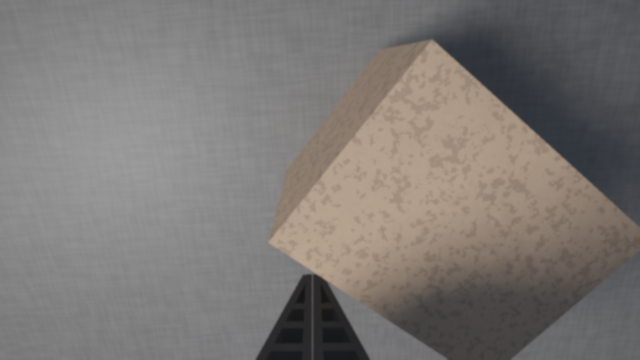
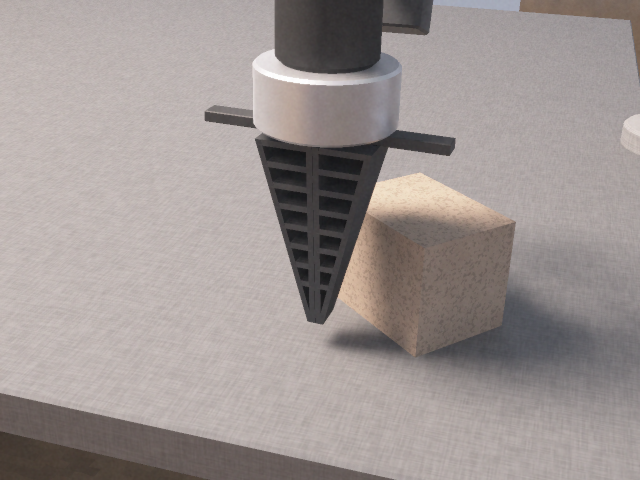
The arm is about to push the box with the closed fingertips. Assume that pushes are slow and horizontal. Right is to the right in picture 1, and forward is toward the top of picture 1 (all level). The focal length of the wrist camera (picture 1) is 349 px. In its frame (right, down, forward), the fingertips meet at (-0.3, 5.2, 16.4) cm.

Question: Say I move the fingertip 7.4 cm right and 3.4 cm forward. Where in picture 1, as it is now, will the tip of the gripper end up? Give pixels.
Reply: (480, 223)

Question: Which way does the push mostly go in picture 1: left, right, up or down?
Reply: right

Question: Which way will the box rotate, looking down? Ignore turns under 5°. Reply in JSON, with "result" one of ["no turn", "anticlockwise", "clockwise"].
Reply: {"result": "anticlockwise"}
